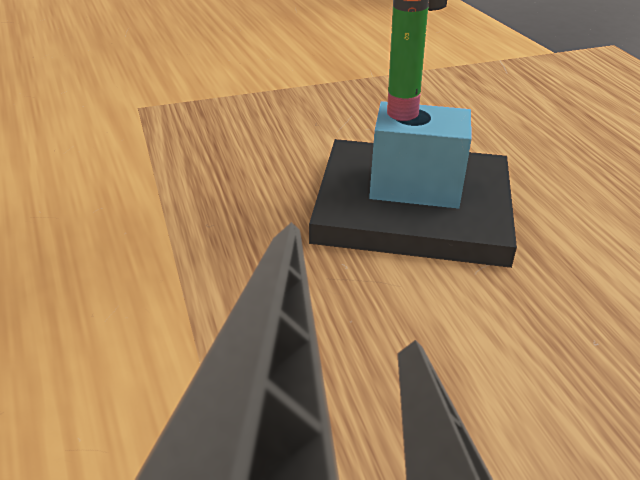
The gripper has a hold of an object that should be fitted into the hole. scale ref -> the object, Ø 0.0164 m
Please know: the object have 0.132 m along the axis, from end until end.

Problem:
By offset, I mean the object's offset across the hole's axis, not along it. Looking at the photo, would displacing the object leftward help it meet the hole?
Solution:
No

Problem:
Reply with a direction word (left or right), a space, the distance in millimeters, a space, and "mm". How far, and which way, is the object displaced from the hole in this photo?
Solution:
left 5 mm

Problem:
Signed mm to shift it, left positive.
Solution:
-5 mm

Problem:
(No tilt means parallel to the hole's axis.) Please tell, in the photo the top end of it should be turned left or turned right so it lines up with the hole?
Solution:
right

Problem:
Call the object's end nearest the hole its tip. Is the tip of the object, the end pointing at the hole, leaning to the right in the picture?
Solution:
Yes

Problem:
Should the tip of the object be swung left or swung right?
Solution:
It should be swung left.
